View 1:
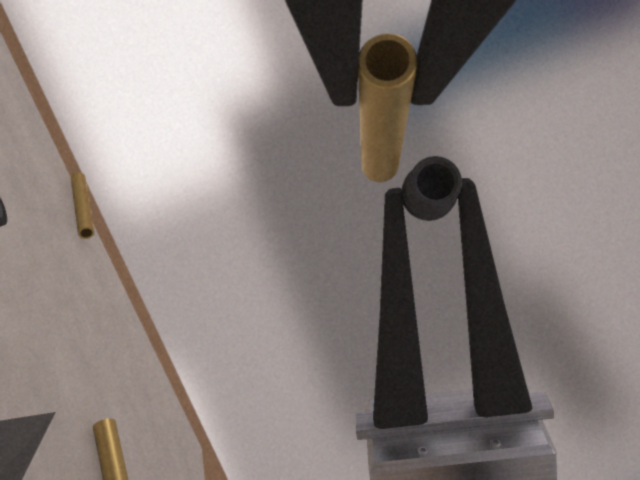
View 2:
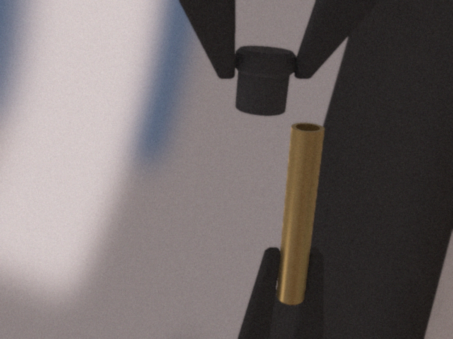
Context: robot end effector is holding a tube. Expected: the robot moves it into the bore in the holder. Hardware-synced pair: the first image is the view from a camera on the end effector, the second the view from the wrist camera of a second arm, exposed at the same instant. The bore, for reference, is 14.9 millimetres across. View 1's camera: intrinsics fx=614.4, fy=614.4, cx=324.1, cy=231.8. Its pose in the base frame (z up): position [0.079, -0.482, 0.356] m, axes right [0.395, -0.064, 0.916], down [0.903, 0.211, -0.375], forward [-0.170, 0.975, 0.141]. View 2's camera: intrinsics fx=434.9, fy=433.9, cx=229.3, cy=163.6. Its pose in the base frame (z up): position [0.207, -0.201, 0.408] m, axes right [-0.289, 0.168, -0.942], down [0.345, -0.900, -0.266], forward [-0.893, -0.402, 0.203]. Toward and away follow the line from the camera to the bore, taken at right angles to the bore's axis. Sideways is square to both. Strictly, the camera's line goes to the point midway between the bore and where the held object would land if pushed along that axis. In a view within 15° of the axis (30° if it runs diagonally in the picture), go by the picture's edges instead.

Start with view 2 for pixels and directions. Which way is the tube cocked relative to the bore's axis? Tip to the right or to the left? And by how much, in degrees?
Left, 2°

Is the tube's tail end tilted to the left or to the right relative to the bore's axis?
Right

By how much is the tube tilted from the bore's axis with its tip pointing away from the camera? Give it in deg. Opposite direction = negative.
0

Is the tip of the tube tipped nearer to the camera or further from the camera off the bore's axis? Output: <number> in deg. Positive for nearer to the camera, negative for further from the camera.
0

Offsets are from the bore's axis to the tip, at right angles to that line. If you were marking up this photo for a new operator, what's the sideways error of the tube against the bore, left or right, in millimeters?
Right, 20.8 mm

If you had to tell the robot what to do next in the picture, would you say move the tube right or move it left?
I'd say move it left.

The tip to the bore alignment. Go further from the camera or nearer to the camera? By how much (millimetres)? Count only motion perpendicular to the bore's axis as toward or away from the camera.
Nearer, 10.2 mm
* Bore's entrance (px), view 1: (436,180)
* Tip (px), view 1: (380,164)
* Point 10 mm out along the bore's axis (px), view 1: (440,174)
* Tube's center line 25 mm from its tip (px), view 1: (381,144)
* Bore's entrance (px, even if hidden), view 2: (260,109)
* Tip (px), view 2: (307,127)
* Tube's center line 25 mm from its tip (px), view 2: (302,179)
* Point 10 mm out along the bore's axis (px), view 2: (257,132)
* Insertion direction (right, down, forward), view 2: [0.07, -0.92, -0.38]
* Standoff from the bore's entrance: 8.5 mm
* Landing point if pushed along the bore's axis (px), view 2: (310,108)
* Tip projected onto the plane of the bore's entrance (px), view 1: (378,170)

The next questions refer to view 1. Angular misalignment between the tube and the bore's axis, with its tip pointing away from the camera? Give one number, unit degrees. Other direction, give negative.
+1

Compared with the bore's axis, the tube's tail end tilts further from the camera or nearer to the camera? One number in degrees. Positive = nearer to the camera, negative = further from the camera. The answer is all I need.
+1
